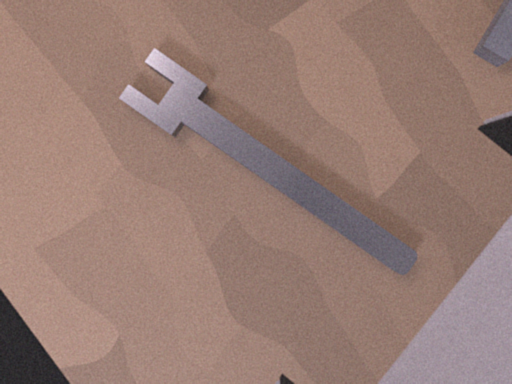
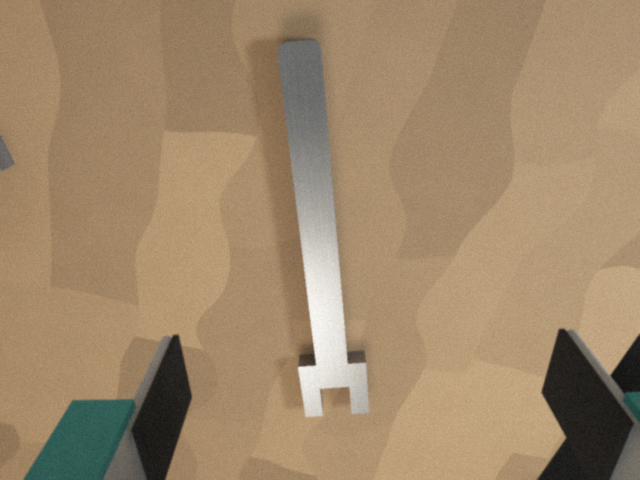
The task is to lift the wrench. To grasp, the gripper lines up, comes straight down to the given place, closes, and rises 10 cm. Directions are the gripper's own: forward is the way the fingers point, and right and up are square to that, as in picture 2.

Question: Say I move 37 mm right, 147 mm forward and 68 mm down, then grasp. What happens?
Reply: A finger hits the wrench on the way in.

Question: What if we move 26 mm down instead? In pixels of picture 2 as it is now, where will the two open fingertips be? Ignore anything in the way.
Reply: (200, 433) and (530, 429)

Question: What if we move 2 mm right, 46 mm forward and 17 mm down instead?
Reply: (229, 314) and (489, 310)

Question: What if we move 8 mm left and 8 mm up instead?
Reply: (151, 343) and (525, 337)

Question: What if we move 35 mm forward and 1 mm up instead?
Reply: (213, 288) and (503, 283)
